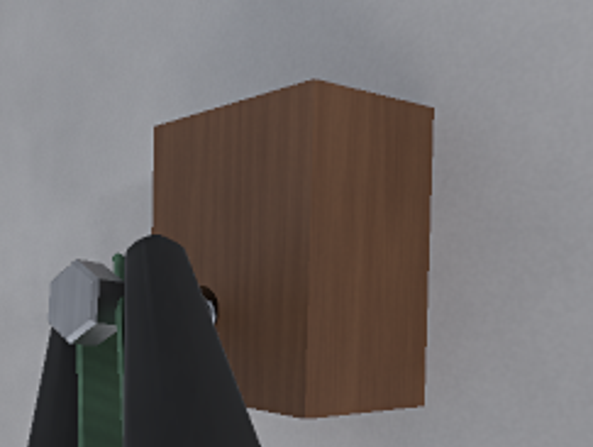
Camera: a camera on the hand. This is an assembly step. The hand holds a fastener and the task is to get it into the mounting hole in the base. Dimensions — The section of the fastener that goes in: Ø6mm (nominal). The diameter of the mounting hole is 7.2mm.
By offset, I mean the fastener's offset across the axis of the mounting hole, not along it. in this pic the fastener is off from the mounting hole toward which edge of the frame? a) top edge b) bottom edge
b
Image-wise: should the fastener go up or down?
Up
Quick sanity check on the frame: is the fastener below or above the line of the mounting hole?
Below
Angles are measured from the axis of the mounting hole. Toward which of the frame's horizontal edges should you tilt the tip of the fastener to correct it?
Toward the top edge
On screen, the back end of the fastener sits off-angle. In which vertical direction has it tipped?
Up
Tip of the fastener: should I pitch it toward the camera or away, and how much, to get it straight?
Toward, 9°
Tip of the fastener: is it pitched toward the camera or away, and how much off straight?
Away, 9°
